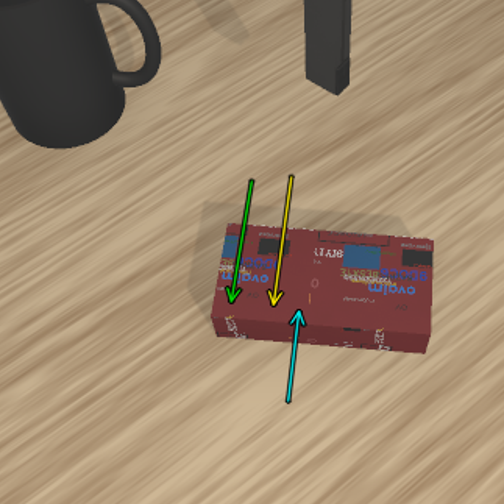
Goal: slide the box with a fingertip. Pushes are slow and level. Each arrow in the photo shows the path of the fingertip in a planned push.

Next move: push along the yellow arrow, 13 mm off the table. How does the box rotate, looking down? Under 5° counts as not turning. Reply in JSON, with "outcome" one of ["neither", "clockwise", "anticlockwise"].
{"outcome": "anticlockwise"}
